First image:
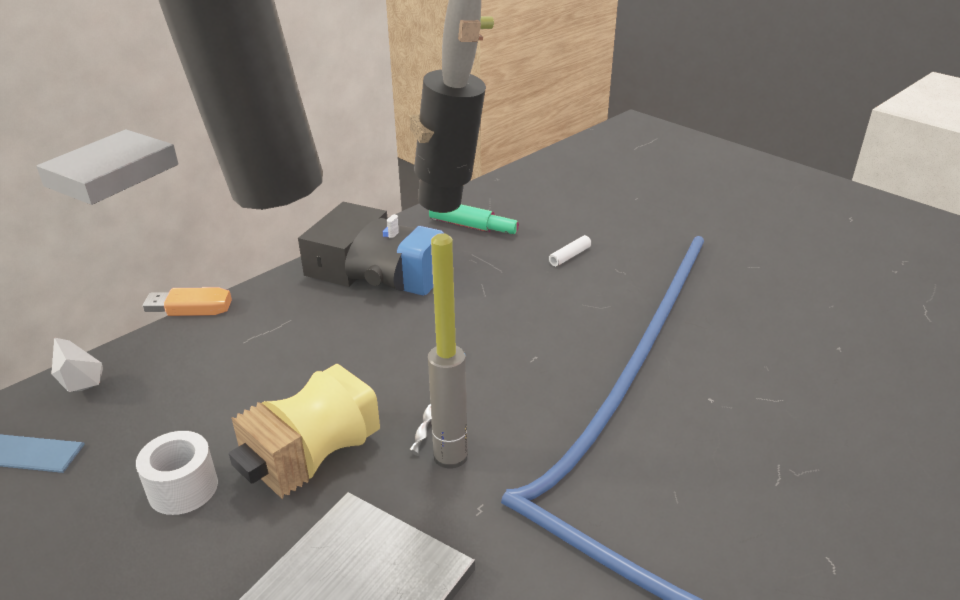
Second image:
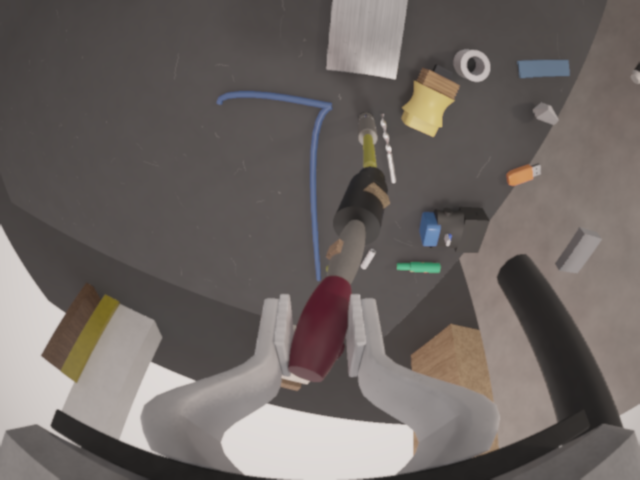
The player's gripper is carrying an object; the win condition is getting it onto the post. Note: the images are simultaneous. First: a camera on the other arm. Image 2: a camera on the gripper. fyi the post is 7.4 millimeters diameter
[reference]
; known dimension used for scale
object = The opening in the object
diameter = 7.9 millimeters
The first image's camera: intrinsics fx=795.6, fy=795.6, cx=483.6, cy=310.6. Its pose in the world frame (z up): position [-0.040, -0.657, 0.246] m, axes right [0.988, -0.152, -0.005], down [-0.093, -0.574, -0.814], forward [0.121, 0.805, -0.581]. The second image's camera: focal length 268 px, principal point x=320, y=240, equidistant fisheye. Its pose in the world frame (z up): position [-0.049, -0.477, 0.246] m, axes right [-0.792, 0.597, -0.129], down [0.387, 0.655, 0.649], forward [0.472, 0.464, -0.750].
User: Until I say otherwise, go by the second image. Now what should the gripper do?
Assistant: Swing the object's tail end 10° right, pivoting on its leading end. Then slide it straight on.
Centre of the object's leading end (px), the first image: x=439, y=201
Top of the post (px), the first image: x=441, y=236
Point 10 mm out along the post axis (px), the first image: x=440, y=211
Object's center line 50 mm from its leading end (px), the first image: x=457, y=57
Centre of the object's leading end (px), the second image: x=371, y=178
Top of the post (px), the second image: x=370, y=167
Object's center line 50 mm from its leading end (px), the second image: x=352, y=239
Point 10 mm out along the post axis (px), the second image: x=370, y=175
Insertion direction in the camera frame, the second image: [0.13, -0.65, 0.75]
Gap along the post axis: 13.7 mm
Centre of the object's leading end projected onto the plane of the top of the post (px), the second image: x=370, y=167
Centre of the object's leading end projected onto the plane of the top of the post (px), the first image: x=440, y=236
